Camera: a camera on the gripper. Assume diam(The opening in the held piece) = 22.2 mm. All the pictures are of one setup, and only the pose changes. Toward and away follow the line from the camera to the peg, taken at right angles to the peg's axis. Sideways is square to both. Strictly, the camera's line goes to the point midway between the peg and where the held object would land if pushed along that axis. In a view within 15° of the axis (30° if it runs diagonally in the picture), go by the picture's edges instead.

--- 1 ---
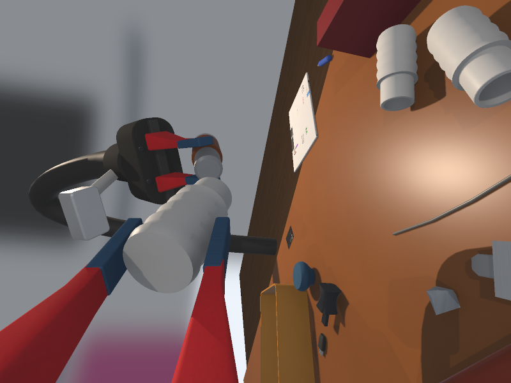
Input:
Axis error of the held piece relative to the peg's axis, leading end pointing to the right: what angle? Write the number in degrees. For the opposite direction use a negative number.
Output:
+22
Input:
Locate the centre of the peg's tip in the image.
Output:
(208, 169)
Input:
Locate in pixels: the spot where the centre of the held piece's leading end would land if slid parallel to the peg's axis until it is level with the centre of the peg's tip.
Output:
(209, 177)
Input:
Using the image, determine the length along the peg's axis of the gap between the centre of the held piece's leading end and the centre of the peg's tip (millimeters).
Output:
36 mm

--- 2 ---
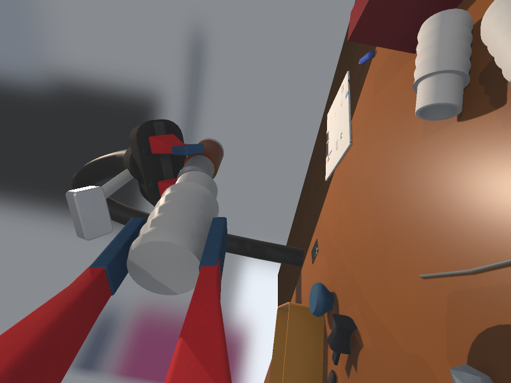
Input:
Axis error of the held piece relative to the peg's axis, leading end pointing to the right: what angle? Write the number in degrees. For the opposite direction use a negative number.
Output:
-3
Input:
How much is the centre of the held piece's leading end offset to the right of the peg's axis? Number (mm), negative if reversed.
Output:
+5
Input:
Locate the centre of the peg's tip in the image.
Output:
(192, 182)
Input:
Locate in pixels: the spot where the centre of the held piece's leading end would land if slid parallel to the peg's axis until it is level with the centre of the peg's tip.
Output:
(199, 183)
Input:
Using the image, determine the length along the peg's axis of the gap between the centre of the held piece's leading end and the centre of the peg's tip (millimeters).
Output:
11 mm

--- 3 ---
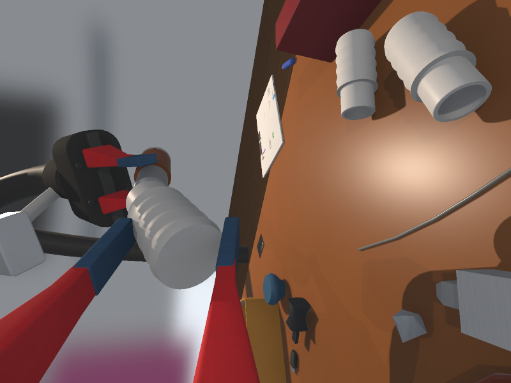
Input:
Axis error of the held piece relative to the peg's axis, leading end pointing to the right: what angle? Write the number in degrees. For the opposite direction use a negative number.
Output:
-17
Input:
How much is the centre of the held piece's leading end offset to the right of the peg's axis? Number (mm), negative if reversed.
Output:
0
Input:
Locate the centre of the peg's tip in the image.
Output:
(150, 193)
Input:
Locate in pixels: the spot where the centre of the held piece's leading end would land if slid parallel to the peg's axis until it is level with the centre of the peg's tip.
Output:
(150, 193)
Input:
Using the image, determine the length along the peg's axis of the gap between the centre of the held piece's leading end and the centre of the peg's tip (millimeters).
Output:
12 mm

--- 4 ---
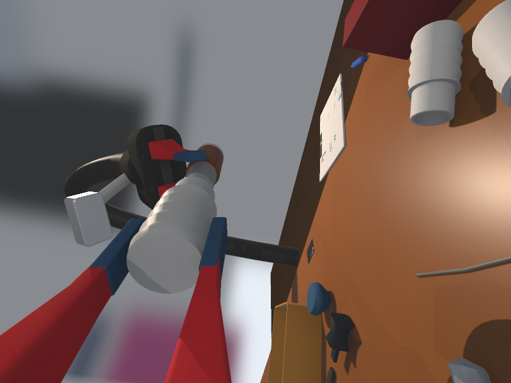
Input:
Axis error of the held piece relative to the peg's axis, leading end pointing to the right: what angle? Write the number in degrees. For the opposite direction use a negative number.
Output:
0
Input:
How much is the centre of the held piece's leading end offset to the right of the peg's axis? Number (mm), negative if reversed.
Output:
0
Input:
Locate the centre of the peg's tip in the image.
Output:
(196, 188)
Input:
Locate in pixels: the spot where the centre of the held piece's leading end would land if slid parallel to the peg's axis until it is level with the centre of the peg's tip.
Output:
(197, 188)
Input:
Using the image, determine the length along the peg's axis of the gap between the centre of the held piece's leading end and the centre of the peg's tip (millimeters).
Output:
12 mm

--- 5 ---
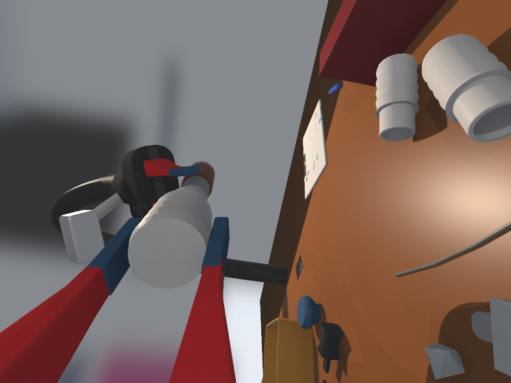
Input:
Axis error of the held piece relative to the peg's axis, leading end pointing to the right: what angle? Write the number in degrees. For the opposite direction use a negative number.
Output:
0
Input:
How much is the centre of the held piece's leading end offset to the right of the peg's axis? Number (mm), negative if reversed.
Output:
-2
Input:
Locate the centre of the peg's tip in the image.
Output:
(192, 199)
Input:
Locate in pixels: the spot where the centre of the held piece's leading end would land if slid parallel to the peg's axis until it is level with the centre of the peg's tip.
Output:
(191, 194)
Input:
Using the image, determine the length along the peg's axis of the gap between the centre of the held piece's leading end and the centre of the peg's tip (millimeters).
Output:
25 mm

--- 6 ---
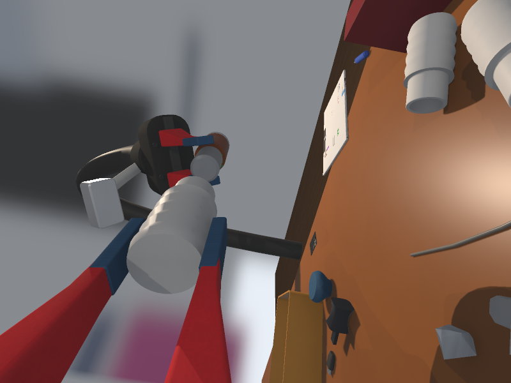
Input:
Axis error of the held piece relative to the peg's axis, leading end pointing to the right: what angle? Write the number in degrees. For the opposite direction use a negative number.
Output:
-1
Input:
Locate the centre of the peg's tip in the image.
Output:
(204, 169)
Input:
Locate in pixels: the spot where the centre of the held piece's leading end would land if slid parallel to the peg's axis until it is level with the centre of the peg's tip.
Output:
(201, 178)
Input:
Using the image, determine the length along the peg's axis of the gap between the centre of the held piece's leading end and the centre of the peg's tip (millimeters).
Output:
30 mm

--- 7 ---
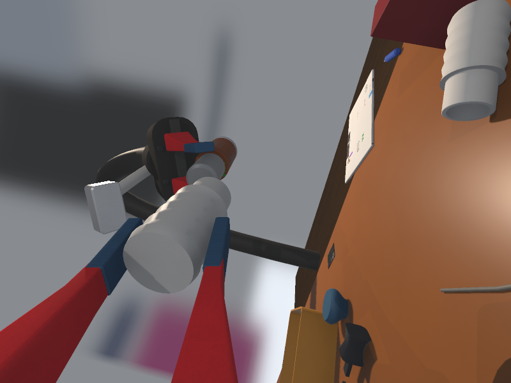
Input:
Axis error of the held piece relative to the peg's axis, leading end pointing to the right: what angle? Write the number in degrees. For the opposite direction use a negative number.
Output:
+5
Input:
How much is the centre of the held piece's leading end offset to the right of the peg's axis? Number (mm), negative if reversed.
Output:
+8
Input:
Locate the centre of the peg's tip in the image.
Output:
(201, 180)
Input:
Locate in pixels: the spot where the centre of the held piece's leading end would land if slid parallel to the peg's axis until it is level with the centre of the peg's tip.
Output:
(213, 190)
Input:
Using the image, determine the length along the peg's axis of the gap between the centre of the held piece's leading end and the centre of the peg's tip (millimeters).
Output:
9 mm

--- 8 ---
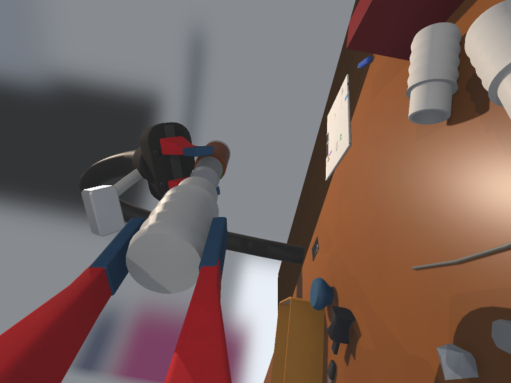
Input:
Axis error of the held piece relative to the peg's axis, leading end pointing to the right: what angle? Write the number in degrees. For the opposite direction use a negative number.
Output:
0
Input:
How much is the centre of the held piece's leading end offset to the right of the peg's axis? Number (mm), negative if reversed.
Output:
0
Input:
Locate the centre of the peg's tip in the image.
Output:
(203, 181)
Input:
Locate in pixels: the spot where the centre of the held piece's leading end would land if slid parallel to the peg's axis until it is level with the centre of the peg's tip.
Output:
(203, 181)
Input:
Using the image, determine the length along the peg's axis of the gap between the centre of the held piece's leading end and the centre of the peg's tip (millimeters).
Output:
26 mm
